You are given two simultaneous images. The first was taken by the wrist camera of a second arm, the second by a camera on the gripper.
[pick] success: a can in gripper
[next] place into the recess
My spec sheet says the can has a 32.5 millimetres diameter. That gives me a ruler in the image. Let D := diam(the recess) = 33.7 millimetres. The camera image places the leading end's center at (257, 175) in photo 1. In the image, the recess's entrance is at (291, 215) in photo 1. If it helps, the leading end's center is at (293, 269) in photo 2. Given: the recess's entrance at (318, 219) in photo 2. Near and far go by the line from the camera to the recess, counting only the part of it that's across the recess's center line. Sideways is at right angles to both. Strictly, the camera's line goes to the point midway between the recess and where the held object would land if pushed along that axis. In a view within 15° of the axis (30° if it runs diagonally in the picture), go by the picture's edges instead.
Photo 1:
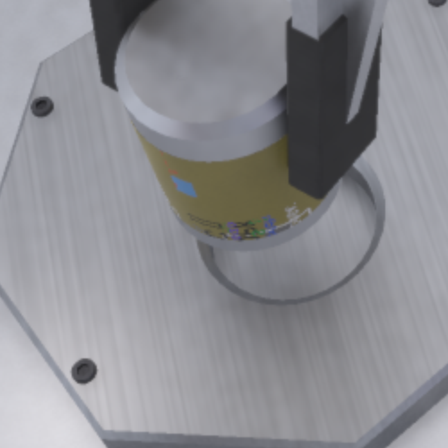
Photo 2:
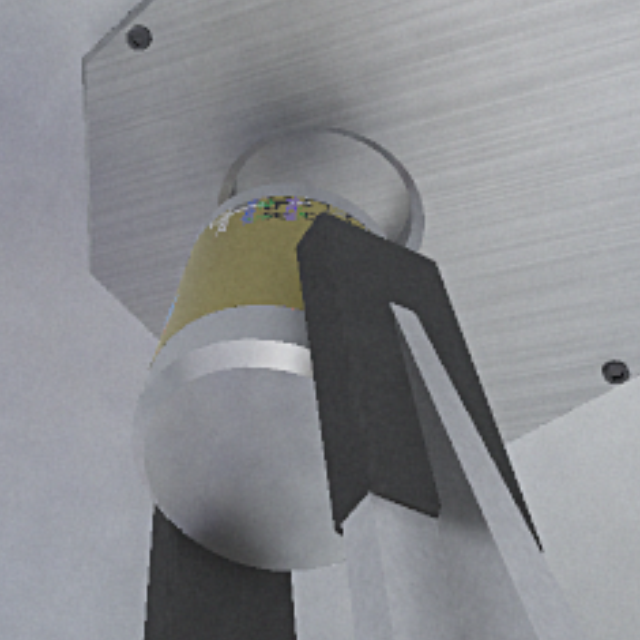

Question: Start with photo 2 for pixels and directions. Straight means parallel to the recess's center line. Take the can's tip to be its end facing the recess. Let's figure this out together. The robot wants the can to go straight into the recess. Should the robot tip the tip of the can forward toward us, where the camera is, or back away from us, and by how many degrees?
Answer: Forward toward us, 2 degrees.
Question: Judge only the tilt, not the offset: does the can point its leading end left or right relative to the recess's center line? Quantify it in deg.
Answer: Left, 1 degree
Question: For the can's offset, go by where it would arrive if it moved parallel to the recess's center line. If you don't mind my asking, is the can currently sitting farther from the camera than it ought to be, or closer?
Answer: closer
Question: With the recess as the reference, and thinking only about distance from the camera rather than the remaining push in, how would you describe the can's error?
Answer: Closer to the camera than the target
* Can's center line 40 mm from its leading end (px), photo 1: (216, 53)
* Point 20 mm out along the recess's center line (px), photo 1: (278, 166)
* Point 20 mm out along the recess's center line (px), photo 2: (311, 282)
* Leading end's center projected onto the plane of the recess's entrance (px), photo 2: (303, 202)
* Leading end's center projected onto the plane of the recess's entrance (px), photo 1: (273, 228)
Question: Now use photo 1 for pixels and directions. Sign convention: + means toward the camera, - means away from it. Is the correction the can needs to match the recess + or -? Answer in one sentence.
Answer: The correction is -.
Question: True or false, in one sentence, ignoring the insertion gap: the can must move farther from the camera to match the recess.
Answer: True, it must move farther from the camera.
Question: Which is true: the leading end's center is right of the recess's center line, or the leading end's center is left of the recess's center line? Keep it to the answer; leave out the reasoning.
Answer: Left
